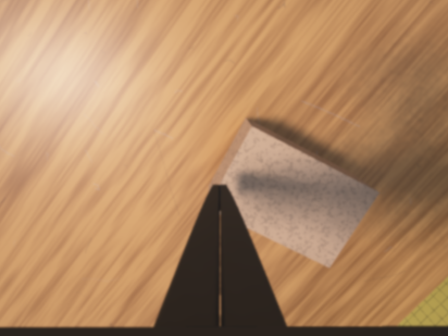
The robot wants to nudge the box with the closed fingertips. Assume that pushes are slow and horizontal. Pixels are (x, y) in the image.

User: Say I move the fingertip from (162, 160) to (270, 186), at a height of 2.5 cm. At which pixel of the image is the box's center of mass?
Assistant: (285, 188)

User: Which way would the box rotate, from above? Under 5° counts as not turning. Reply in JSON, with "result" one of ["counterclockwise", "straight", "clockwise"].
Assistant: {"result": "straight"}
